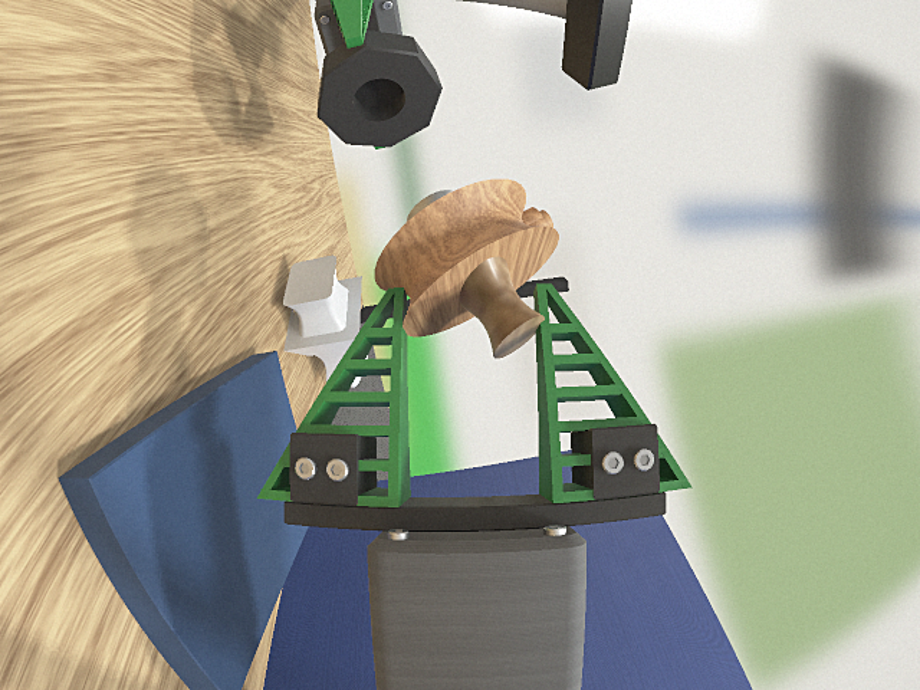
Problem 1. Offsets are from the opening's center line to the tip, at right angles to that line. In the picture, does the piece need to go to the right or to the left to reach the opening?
It needs to go to the left.
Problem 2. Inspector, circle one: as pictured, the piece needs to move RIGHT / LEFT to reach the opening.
Left
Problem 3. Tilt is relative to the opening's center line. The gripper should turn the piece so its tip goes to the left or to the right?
So the tip goes to the right.
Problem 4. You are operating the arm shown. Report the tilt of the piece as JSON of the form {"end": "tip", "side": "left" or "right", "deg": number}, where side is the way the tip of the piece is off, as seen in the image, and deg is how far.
{"end": "tip", "side": "left", "deg": 19}
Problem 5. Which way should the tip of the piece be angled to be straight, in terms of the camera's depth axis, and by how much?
Away from the camera, 11°
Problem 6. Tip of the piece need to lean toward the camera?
No
